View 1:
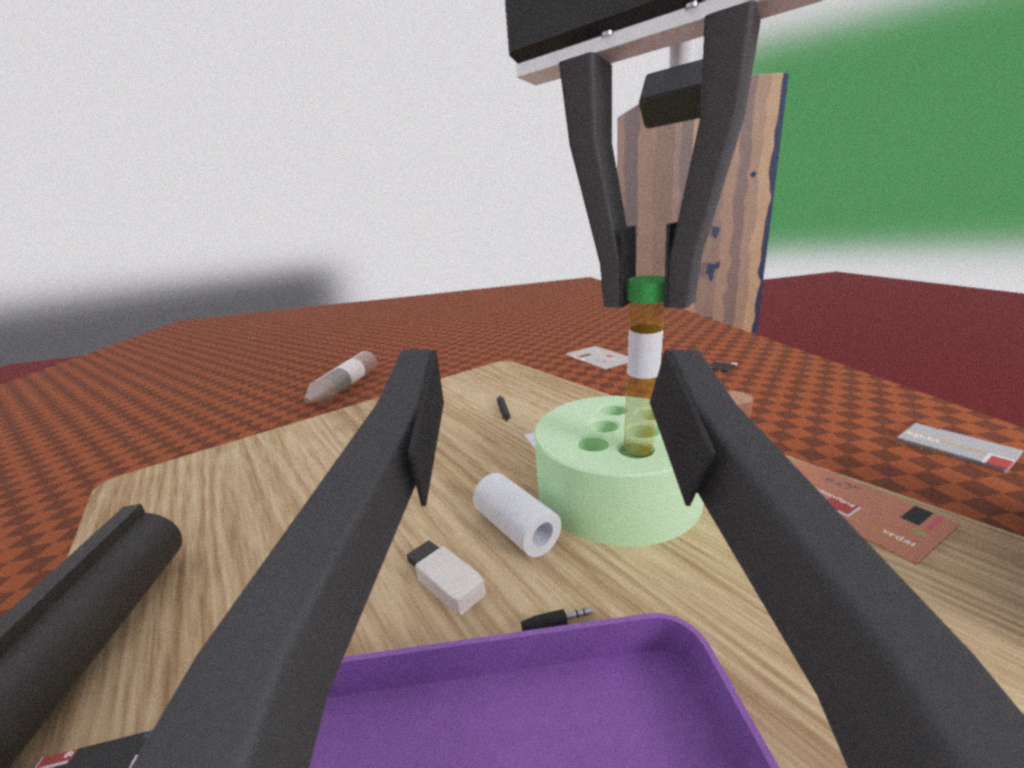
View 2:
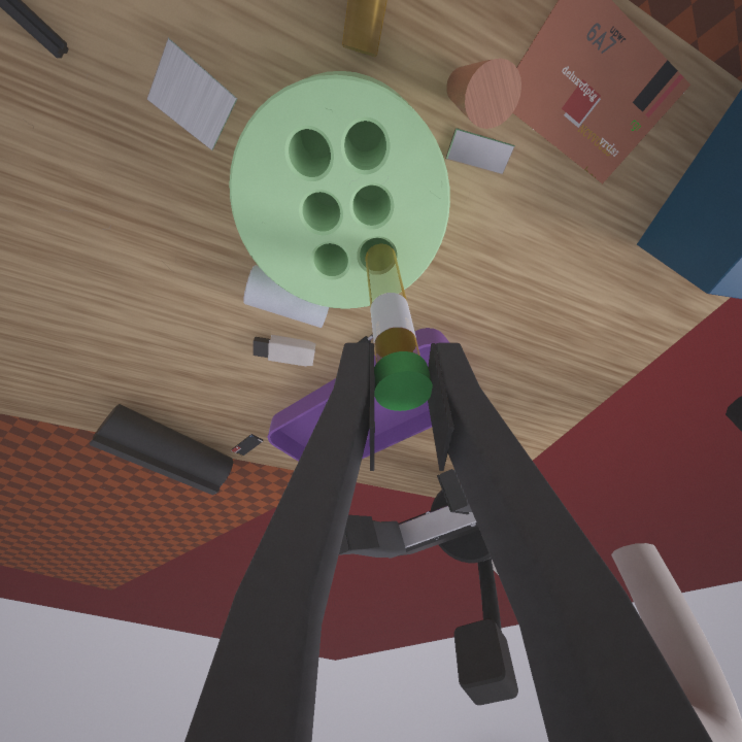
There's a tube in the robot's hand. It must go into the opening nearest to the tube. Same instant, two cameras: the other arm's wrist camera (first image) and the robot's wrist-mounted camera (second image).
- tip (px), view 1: (638, 449)
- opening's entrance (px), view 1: (635, 448)
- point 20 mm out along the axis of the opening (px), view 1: (636, 418)
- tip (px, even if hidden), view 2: (380, 257)
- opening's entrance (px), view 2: (377, 256)
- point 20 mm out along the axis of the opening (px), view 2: (378, 272)
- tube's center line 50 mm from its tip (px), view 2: (389, 309)
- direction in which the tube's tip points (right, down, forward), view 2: [-0.06, -0.70, 0.72]
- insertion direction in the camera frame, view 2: [-0.02, -0.67, 0.74]
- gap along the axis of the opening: 0.6 mm
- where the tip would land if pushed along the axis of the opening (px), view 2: (380, 257)
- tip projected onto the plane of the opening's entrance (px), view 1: (638, 449)

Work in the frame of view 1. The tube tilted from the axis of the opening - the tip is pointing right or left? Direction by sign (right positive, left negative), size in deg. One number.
-2

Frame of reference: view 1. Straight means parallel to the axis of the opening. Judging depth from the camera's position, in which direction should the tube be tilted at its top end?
Away from the camera's position

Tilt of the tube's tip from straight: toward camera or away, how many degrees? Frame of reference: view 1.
Away, 3°

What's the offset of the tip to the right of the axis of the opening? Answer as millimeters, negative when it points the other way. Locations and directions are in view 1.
1.7

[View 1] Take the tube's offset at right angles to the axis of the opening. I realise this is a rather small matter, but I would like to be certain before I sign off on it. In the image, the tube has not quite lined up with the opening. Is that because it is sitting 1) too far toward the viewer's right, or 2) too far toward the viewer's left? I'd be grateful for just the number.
1

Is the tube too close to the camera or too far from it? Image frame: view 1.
Too close

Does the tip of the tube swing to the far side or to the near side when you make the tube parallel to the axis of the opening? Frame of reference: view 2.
far side

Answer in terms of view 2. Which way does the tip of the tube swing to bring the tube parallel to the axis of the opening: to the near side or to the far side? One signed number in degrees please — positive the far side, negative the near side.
2
